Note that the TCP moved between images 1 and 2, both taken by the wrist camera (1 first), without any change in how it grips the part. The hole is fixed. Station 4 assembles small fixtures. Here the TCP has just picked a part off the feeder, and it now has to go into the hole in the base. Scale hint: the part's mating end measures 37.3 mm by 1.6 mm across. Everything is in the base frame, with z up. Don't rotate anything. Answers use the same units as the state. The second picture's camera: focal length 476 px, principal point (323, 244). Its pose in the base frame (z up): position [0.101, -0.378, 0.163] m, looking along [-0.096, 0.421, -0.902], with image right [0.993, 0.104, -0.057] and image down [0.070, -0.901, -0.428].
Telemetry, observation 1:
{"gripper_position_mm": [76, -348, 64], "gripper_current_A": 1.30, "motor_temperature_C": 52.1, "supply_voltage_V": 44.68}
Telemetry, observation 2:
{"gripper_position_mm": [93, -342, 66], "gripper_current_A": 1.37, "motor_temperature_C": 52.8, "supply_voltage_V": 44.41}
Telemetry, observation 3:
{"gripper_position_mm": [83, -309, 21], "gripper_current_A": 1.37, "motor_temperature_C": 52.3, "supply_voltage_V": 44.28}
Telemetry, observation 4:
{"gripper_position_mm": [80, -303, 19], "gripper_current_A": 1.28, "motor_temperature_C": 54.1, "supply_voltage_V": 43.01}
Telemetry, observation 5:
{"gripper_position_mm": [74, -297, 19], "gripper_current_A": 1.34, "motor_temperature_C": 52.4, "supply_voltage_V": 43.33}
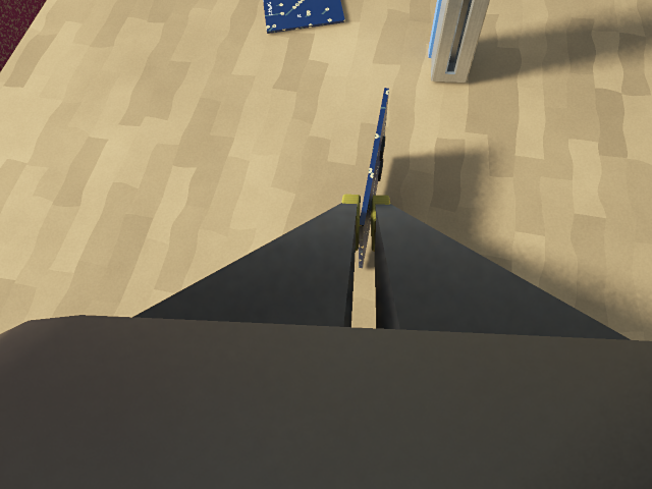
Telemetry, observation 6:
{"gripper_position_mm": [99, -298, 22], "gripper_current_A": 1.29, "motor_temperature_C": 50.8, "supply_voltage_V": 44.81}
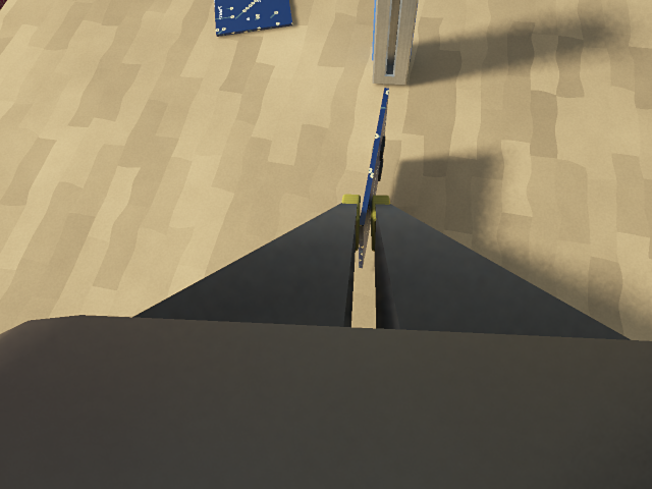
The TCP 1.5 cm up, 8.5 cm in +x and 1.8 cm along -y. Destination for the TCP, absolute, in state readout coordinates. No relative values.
[184, -316, 37]

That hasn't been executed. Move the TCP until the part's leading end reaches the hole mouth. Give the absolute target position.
[100, -256, 22]

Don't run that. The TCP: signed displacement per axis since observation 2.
[6, 44, -44]
